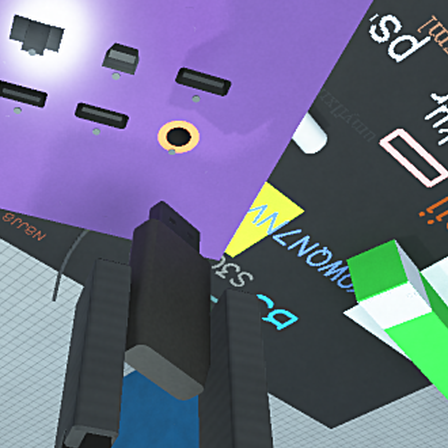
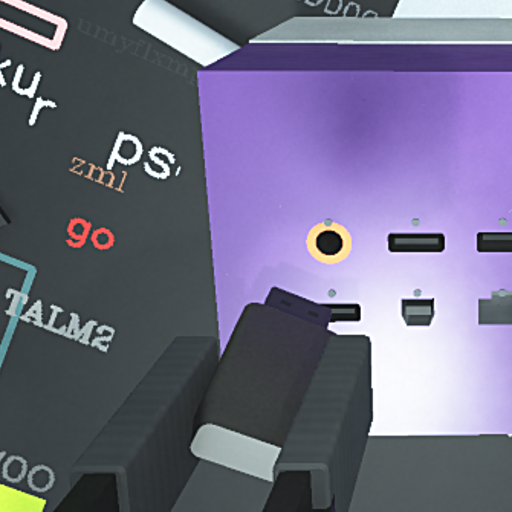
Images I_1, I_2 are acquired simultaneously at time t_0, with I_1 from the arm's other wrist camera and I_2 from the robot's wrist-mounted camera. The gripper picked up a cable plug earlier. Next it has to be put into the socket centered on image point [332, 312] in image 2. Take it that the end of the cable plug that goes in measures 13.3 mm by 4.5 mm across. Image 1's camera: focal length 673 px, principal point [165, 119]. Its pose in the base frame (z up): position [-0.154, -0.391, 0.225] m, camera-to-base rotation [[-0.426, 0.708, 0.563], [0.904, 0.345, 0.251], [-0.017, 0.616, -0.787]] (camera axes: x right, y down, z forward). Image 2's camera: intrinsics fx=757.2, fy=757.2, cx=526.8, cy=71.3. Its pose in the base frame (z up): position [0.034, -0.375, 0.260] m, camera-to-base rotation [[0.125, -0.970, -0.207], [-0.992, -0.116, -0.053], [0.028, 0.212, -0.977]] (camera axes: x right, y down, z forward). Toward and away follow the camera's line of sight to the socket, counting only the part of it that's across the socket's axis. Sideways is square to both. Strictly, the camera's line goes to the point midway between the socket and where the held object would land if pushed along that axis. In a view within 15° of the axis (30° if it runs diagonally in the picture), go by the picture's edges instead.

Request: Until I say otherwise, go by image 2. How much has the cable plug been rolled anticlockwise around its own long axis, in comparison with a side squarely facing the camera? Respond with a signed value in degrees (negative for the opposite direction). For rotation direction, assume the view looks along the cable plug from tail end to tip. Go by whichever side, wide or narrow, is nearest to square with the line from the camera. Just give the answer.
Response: -7.9

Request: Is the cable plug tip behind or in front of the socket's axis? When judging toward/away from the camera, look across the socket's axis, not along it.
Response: In front

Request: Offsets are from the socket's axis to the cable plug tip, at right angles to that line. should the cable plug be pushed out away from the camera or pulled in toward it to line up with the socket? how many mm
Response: pushed out away from the camera, 17.6 mm

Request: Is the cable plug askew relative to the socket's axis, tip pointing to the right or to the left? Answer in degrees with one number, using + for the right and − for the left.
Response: -5.2

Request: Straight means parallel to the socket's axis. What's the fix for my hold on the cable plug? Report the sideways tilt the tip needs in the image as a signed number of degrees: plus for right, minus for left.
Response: 5.2°

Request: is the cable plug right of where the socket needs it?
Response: no

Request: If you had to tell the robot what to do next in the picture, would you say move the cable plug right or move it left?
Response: I'd say move it right.

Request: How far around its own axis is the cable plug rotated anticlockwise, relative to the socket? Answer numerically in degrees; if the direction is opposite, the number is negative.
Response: -27.7

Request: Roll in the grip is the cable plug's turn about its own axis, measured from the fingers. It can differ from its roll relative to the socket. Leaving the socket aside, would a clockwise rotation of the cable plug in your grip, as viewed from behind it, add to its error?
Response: Yes
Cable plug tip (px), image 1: [175, 220]
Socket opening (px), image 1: [203, 82]
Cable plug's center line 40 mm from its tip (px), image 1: [163, 369]
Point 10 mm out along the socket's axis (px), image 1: [204, 106]
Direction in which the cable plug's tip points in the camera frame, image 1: [0.07, -0.55, 0.83]
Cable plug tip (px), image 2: [298, 305]
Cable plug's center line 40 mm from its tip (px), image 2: [250, 451]
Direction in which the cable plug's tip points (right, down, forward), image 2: [-0.10, -0.27, 0.96]
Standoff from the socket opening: 30.5 mm
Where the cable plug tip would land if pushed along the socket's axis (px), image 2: [332, 241]
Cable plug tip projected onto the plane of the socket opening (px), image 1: [175, 136]
